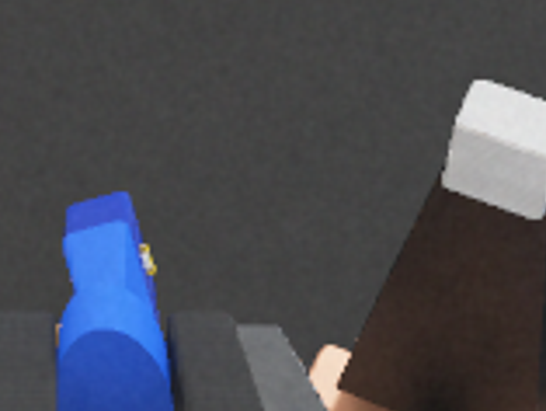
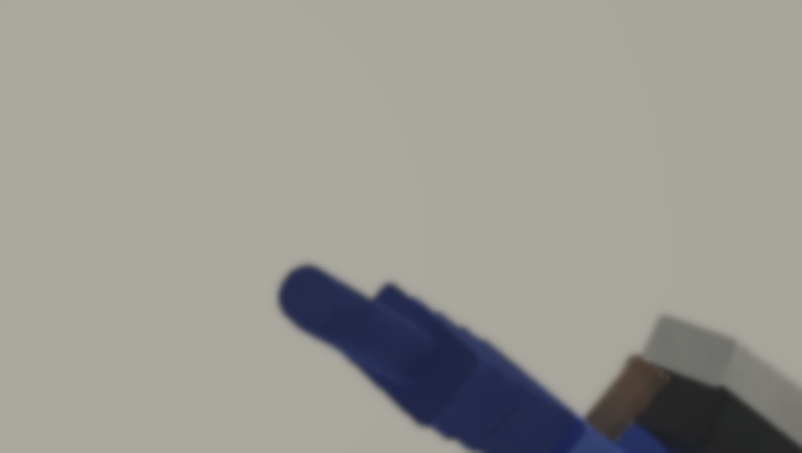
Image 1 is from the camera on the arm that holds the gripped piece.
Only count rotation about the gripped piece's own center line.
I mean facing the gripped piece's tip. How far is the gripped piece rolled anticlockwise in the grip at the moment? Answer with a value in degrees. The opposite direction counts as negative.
-16

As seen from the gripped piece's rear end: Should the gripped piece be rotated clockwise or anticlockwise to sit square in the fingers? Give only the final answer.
Clockwise

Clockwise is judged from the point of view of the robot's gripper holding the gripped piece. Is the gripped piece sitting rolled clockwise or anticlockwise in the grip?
Anticlockwise
